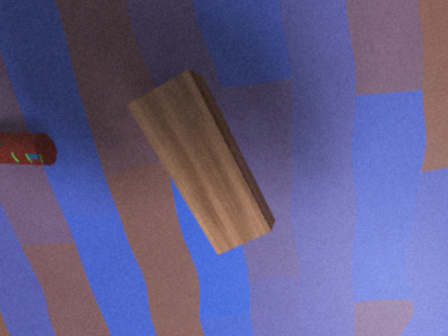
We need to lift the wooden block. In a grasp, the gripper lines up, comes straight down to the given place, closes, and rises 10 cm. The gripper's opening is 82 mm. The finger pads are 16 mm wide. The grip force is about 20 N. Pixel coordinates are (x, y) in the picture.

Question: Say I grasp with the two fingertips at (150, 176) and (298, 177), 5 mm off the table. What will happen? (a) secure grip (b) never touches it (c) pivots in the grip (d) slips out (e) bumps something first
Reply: a
